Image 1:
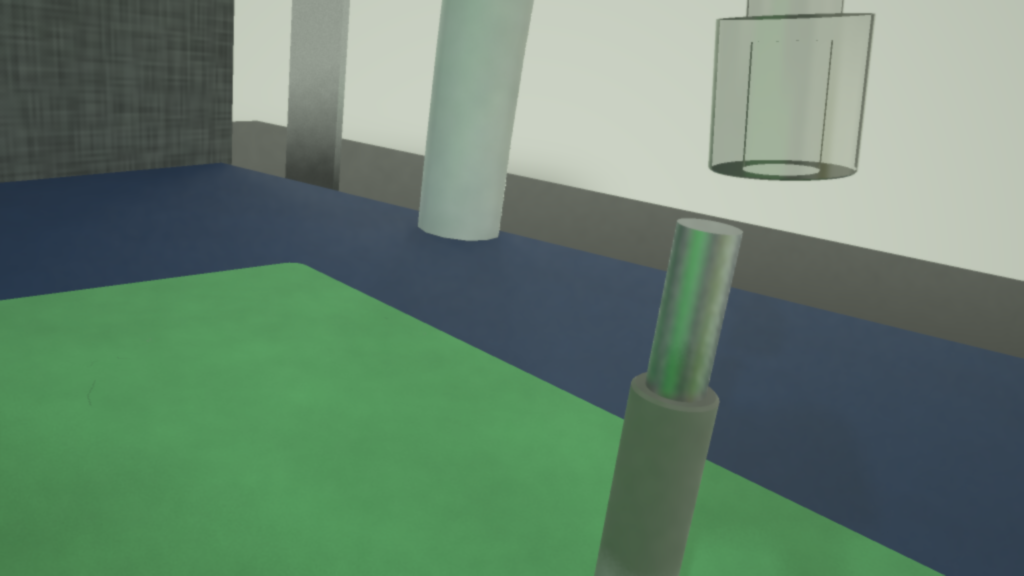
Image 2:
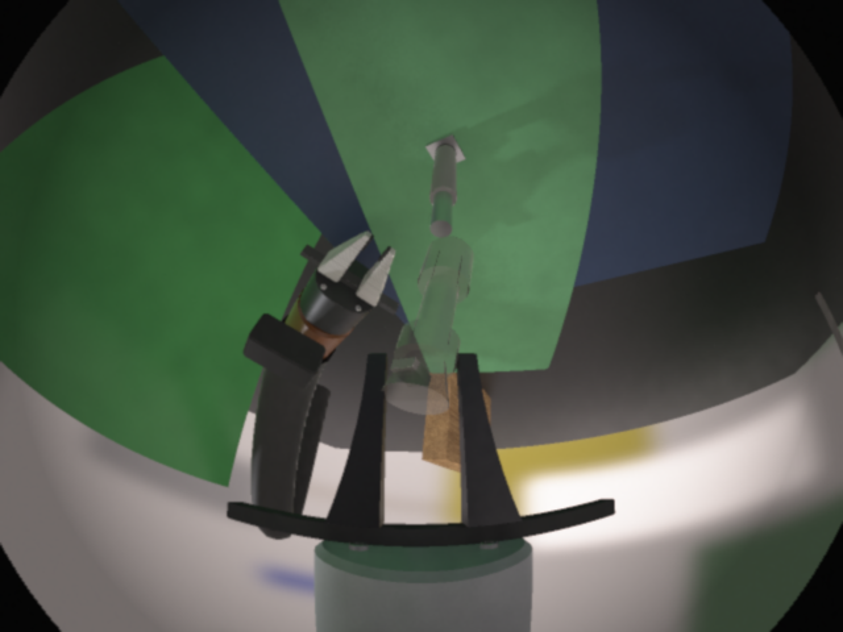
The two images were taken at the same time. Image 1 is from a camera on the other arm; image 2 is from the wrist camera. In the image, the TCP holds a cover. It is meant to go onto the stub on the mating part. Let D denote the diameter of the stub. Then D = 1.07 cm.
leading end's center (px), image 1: (780, 169)
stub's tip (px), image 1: (709, 226)
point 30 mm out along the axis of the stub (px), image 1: (750, 35)
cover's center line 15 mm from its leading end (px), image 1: (788, 70)
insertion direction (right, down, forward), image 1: [-0.13, 0.95, 0.30]
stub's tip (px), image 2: (441, 229)
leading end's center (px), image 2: (450, 255)
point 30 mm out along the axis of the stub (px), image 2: (438, 272)
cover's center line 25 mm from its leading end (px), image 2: (442, 290)
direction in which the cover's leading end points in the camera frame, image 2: [0.22, -0.74, 0.63]
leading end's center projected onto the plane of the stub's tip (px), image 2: (450, 241)
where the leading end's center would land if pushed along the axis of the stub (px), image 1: (764, 236)
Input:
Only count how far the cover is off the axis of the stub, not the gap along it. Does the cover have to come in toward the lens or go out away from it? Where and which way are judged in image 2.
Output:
in
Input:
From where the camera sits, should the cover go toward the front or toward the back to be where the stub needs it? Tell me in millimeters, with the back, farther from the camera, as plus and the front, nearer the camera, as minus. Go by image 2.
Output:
-7.2 mm
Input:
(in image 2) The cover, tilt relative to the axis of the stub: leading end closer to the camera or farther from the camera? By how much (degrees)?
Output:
5° farther
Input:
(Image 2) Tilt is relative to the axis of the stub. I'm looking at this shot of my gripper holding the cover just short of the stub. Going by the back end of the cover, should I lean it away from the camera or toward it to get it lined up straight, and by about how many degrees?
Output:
Away from the camera, 5°
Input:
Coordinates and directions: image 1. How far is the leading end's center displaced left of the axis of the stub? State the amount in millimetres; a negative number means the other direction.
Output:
-8.8
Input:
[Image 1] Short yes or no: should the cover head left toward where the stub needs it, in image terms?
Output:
Yes
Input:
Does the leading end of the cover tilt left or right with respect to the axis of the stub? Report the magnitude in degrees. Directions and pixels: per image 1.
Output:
8° right
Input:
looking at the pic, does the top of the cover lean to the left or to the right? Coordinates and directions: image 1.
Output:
left
